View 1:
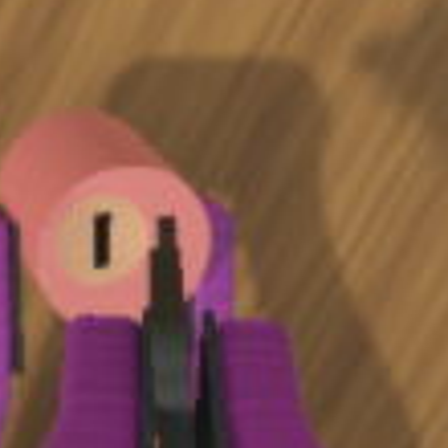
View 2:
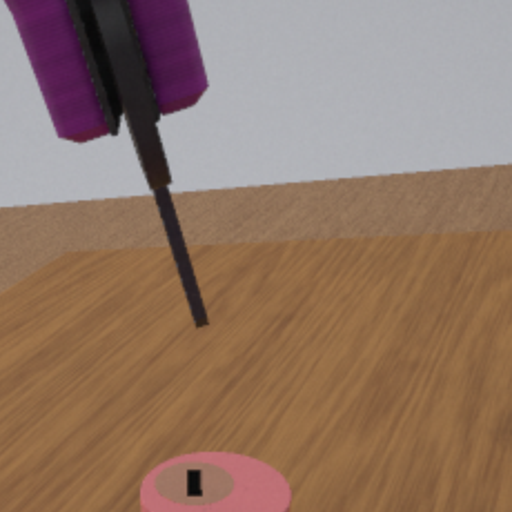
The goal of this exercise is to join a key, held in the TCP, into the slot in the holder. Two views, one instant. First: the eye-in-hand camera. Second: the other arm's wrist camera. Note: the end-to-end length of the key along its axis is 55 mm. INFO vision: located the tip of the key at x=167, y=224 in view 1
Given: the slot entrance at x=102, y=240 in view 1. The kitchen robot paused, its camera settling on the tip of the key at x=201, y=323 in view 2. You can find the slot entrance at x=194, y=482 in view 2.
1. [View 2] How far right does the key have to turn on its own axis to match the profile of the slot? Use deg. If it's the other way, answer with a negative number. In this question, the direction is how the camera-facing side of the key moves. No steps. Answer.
-7.3
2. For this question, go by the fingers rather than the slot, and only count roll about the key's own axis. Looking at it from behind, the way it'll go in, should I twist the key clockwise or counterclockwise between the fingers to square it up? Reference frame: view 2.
clockwise
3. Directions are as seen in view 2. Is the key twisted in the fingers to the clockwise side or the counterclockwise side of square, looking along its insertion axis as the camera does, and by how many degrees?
the counterclockwise side, 7.3 degrees
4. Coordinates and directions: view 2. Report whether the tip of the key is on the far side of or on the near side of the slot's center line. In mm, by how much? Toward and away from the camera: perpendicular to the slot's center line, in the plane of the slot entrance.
12.5 mm to the far side
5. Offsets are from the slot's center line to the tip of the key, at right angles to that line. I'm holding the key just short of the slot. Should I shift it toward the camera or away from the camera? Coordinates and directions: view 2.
I should shift it toward the camera.
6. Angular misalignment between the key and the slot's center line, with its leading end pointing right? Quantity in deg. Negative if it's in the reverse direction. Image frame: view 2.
16.8
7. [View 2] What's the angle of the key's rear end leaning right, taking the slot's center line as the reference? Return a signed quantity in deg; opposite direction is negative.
-16.8
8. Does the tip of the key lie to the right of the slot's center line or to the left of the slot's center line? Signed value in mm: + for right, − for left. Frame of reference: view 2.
0.8
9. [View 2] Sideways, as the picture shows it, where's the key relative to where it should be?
Too far right
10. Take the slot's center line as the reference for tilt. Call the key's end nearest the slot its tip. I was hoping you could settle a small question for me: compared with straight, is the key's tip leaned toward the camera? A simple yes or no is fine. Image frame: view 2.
No
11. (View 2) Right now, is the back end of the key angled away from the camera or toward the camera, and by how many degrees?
Toward the camera, 5.9 degrees
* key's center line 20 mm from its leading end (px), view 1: x=171, y=300
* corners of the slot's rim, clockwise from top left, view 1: x=93, y=213, x=111, y=211, x=110, y=267, x=93, y=268
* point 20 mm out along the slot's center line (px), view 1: x=142, y=294
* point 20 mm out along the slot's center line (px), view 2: x=196, y=383
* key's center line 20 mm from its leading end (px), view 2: x=168, y=216
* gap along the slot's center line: 25.9 mm
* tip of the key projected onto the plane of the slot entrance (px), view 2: x=199, y=448
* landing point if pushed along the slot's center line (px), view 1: x=111, y=161
